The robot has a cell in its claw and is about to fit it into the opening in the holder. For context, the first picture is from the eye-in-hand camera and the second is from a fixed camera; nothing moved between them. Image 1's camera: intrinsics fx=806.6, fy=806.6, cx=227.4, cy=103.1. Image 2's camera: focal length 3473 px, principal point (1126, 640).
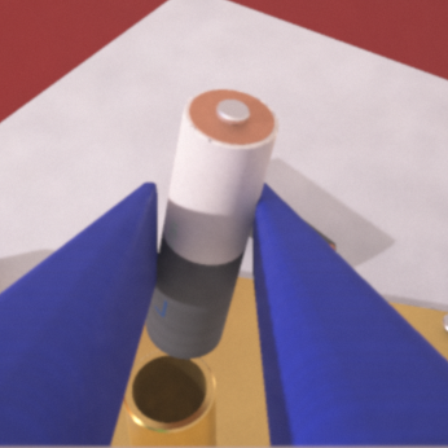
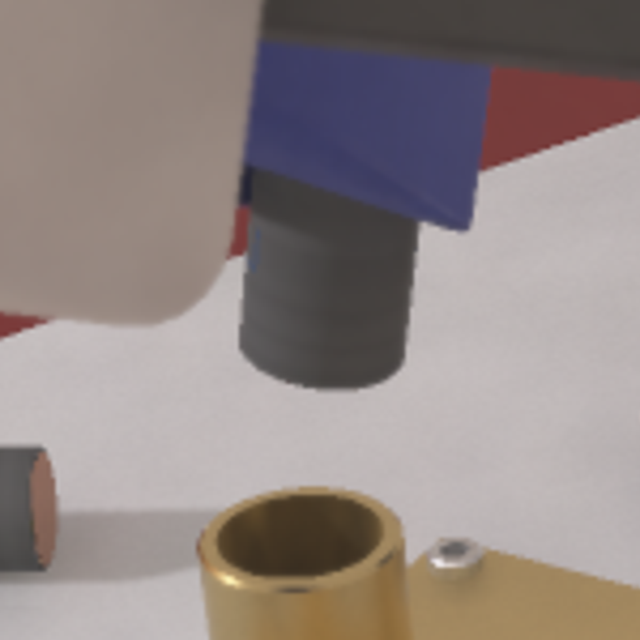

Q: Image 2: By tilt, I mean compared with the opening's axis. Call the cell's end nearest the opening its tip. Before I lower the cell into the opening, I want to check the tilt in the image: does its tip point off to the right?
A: No
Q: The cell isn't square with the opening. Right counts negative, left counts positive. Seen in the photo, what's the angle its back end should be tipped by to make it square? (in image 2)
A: 10°
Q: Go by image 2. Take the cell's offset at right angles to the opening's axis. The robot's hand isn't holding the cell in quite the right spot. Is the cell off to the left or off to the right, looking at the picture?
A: It's off to the right.
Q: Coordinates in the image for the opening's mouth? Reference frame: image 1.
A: (169, 387)
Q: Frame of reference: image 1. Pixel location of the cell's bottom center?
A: (184, 327)
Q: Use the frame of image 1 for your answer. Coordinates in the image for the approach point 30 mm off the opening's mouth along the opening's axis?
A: (162, 293)
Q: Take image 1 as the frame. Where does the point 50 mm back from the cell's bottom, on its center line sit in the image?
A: (232, 115)
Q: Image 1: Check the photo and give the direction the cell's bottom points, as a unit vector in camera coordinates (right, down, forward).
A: [-0.17, 0.79, 0.59]
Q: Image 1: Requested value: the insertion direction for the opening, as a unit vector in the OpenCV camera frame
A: [0.00, 0.77, 0.63]
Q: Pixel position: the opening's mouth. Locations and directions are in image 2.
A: (300, 535)
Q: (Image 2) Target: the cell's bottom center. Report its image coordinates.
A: (321, 352)
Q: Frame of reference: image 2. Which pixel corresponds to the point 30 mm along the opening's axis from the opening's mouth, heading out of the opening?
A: (266, 237)
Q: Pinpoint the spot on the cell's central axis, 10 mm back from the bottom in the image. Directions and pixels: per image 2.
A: (331, 252)
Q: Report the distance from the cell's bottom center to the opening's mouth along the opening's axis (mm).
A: 18.8 mm
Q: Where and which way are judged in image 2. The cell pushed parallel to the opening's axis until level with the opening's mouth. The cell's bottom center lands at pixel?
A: (340, 535)
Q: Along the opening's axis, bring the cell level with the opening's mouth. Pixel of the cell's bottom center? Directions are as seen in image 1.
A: (187, 383)
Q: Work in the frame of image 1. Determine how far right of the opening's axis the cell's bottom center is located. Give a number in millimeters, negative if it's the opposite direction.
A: 3.6
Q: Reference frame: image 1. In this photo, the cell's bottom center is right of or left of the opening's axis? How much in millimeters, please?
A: Right, 3.6 mm
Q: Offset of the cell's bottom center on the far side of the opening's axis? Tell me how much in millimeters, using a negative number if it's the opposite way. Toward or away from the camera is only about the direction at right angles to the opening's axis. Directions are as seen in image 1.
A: 0.6
